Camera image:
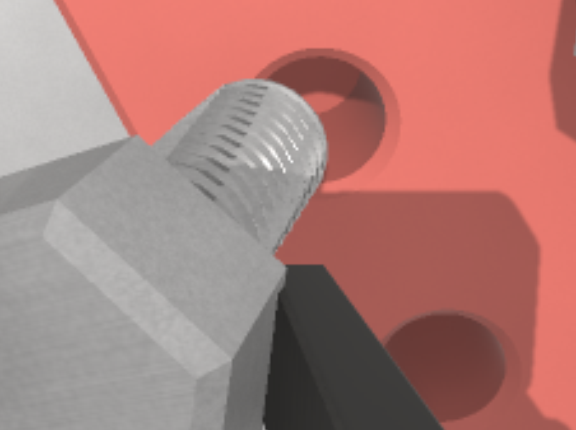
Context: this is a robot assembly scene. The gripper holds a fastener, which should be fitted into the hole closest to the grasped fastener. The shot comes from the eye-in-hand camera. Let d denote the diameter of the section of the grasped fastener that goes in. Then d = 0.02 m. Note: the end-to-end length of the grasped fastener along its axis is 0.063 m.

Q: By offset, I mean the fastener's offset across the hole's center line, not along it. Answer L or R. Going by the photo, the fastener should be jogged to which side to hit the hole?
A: R
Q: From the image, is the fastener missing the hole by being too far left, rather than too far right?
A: Yes
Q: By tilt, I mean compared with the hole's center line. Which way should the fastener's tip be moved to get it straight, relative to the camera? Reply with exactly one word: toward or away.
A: toward
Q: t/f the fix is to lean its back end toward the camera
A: false
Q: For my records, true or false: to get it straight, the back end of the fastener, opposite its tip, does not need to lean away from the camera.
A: False
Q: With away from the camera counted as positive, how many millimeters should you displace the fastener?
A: 2.4 mm
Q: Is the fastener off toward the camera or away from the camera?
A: toward the camera
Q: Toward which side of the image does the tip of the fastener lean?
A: Right
